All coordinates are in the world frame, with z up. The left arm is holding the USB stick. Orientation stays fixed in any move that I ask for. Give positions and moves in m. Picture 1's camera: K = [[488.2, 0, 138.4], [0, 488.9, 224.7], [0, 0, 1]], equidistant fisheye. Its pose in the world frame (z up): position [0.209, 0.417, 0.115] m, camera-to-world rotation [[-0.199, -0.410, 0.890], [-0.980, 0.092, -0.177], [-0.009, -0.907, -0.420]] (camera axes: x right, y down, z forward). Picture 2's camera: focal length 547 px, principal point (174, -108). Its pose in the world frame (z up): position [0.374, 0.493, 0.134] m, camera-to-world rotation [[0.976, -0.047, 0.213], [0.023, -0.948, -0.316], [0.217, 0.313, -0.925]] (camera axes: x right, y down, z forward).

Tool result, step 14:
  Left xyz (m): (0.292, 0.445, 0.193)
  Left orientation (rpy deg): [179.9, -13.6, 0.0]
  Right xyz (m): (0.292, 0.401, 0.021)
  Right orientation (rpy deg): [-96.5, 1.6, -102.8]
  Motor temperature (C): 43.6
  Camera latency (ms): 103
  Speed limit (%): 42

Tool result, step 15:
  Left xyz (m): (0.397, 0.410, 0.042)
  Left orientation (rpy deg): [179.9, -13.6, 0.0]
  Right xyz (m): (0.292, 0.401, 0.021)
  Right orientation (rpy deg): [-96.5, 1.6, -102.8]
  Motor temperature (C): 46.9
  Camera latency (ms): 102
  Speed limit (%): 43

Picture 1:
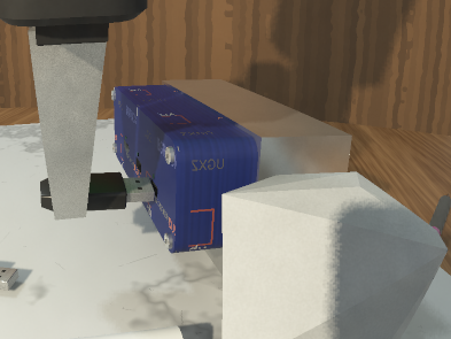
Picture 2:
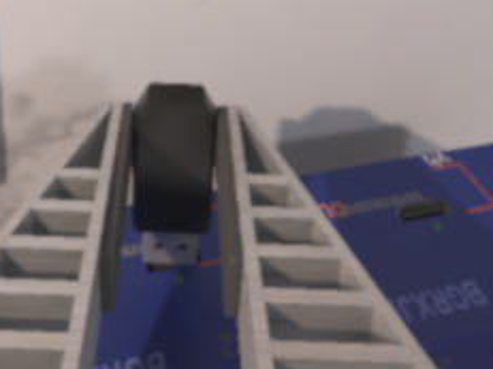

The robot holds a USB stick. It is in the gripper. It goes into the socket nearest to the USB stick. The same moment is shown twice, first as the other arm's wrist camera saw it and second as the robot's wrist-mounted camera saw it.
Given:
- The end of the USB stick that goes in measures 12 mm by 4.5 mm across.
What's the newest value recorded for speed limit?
43%
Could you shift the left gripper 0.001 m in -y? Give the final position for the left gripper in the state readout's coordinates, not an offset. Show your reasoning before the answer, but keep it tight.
Now at (0.397, 0.410, 0.042)
Move by (0.000, -0.001, 0.000)
x: 0.397 + 0.000 = 0.397
y: 0.410 - 0.001 = 0.409
z: 0.042 + 0.000 = 0.042
=> (0.397, 0.409, 0.042)
